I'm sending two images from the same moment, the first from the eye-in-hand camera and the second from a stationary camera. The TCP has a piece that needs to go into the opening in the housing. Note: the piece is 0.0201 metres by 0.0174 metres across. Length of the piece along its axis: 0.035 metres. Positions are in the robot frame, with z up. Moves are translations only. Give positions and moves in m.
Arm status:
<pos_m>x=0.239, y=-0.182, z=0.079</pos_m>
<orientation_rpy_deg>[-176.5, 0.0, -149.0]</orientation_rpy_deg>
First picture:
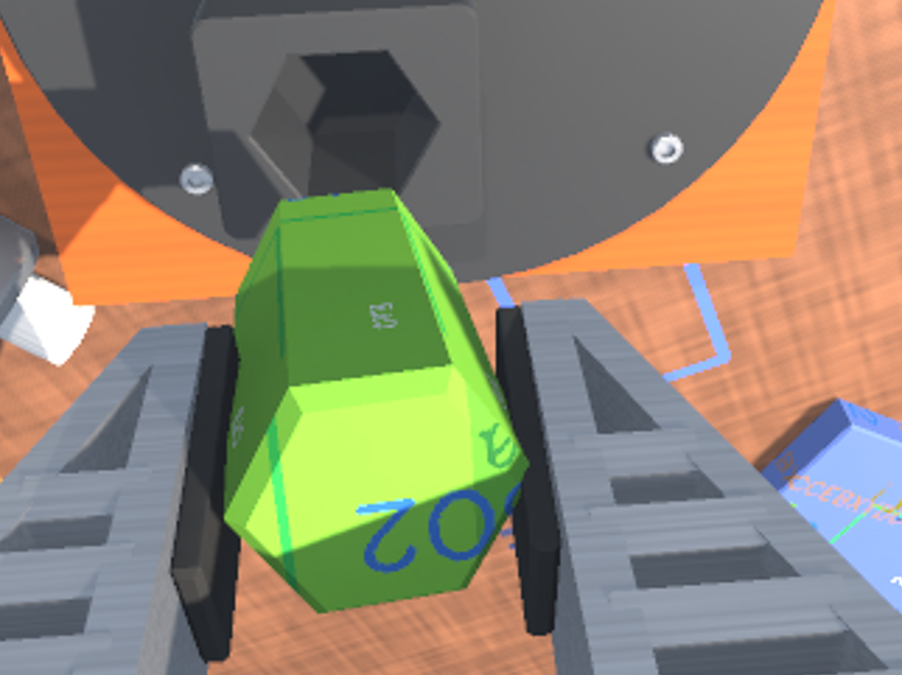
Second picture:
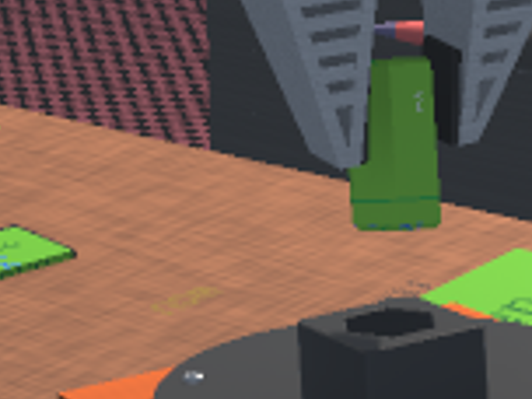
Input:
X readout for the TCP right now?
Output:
0.239
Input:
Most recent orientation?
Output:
[-176.5, 0.0, -149.0]
